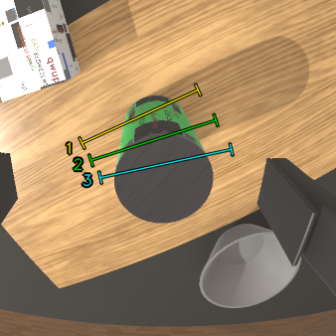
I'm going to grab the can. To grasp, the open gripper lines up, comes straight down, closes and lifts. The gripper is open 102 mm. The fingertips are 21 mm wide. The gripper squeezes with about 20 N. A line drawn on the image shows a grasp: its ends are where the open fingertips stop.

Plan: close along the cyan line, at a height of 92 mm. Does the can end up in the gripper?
Yes
